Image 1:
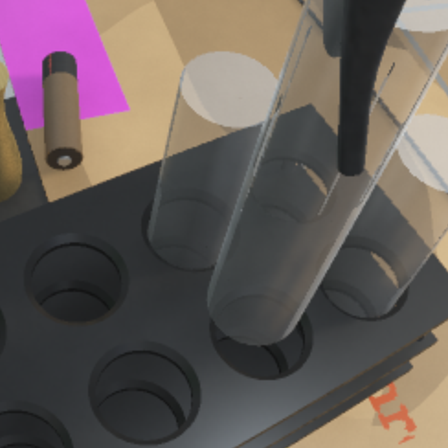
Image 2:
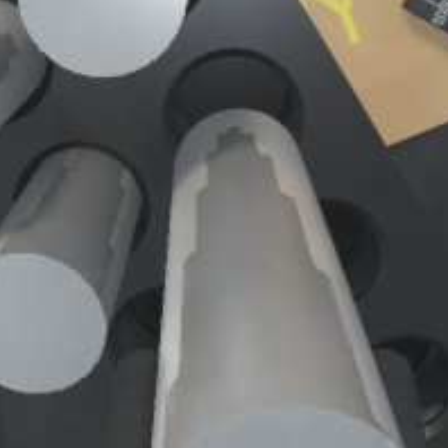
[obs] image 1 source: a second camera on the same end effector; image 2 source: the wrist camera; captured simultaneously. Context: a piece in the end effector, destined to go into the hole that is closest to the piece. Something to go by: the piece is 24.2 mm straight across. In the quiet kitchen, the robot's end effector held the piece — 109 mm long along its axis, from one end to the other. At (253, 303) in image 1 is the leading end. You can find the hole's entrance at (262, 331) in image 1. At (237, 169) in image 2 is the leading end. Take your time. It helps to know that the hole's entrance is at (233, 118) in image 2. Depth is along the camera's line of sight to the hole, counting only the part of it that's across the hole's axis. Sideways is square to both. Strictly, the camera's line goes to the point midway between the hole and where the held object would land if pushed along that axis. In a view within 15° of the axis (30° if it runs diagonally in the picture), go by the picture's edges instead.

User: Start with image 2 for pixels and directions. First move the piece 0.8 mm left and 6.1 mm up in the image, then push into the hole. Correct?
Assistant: Yes. It's already straight, so go ahead.
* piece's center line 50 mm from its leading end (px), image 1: (302, 194)
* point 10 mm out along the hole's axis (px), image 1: (270, 314)
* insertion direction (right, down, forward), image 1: [-0.25, 0.59, 0.77]
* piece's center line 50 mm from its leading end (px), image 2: (251, 270)
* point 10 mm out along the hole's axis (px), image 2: (234, 130)
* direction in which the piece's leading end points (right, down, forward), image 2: [0.07, -0.13, 0.99]
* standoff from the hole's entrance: 16.6 mm
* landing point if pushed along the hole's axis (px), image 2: (236, 147)
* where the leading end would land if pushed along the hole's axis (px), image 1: (240, 332)

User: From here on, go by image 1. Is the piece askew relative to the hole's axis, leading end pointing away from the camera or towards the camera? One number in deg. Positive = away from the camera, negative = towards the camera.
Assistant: 1.7

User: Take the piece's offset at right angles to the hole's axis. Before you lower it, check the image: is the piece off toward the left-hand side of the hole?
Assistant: Yes

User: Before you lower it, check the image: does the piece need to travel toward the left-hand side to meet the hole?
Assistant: No

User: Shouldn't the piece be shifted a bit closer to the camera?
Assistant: No
